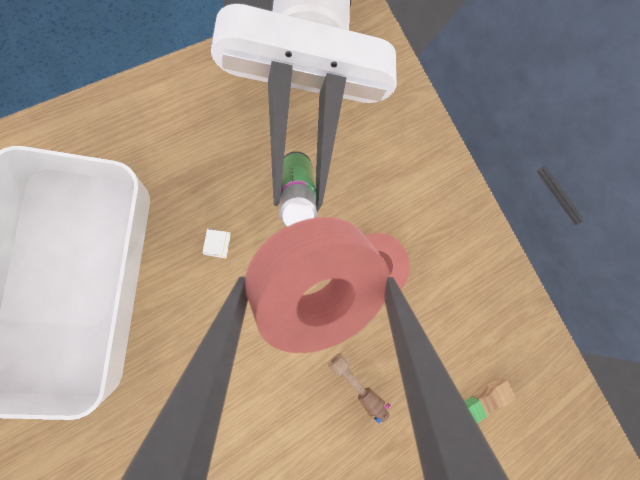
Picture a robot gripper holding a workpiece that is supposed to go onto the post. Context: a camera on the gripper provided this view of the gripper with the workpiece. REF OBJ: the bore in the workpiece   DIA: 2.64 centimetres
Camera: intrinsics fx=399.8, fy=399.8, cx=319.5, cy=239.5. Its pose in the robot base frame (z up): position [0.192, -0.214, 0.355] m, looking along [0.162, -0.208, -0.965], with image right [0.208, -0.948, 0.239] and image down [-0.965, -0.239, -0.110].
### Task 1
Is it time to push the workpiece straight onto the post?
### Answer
Not yet. Swing the workpiece's back end 17 degrees left and 8 degrees to the near side, pivoting on its leading end. Move the workpiece 4.3 mm left and 7.6 mm to the far side. Then push it straight on.
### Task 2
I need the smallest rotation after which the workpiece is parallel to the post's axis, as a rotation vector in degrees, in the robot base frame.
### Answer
[-15, 1, -11]
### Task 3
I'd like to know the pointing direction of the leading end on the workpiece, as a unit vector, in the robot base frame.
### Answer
[0.58, 0.32, -0.75]
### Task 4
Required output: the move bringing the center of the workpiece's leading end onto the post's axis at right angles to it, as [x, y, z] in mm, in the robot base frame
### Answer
[-6.9, 1.4, -5.2]
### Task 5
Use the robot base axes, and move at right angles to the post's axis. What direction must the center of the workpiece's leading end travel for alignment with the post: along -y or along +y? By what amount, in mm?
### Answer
+y, 1.4 mm
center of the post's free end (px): (298, 216)
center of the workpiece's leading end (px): (309, 272)
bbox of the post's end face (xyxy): [282, 202, 313, 229]
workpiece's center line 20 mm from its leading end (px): (326, 302)
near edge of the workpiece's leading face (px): (309, 217)
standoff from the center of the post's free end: 74.0 mm
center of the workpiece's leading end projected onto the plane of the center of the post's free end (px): (304, 204)
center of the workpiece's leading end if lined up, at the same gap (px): (301, 286)
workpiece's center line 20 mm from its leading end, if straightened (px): (312, 300)
